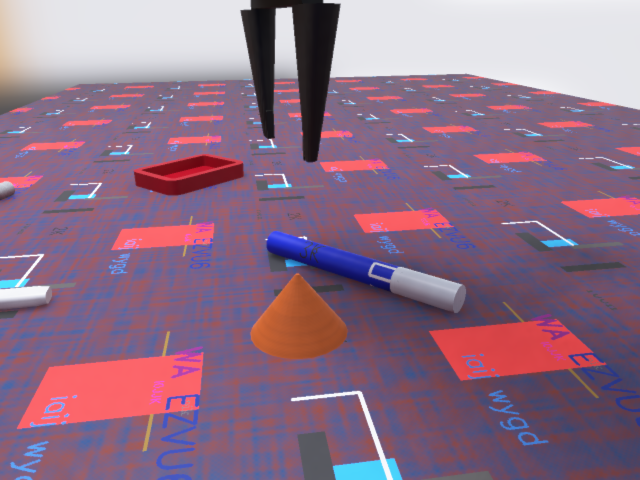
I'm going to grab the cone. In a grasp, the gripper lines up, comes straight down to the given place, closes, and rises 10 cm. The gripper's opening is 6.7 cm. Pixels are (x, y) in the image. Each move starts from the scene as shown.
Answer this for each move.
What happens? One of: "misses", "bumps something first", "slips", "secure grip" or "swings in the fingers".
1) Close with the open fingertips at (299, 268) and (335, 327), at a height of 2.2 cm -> slips
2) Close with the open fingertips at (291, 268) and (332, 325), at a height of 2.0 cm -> slips
